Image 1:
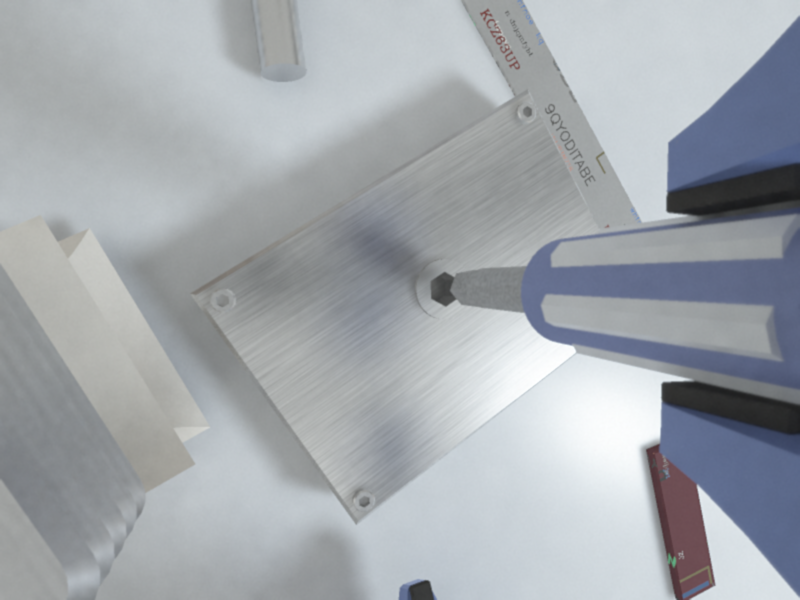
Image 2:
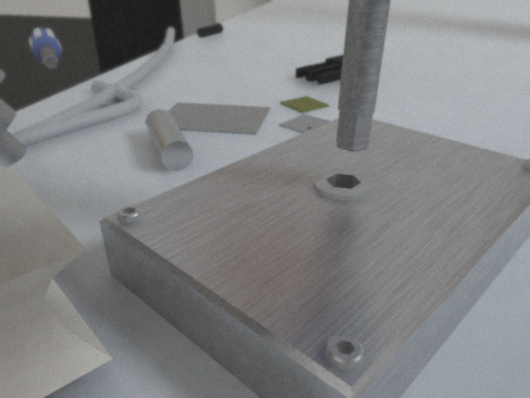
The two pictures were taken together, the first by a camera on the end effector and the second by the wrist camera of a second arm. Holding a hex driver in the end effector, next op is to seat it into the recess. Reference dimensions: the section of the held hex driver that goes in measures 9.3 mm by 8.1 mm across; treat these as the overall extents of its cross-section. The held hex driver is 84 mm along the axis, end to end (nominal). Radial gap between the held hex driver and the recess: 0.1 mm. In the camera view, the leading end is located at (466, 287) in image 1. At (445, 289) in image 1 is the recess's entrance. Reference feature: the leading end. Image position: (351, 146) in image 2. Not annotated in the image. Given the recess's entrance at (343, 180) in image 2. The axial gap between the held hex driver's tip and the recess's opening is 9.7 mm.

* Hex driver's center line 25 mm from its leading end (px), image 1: (519, 289)
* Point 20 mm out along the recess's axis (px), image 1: (476, 291)
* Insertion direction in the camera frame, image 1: [-0.27, -0.04, 0.96]
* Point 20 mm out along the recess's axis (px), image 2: (349, 110)
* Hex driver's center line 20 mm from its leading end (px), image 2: (361, 69)
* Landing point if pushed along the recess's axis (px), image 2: (348, 179)
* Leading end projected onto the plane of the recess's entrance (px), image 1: (451, 286)

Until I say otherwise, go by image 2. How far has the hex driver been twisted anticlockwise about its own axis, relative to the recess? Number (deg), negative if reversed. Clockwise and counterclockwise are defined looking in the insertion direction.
-22

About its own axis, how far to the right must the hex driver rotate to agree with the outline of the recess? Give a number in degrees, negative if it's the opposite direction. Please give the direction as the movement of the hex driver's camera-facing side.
22

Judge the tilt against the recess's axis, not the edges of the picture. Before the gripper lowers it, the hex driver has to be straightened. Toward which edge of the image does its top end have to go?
Left

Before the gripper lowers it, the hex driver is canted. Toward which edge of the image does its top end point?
Right

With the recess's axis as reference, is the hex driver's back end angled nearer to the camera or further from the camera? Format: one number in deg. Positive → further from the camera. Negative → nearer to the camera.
1

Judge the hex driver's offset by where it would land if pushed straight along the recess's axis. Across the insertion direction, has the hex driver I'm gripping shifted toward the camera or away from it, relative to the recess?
It has shifted away from the camera.

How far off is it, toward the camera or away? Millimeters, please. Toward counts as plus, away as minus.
-1.4 mm
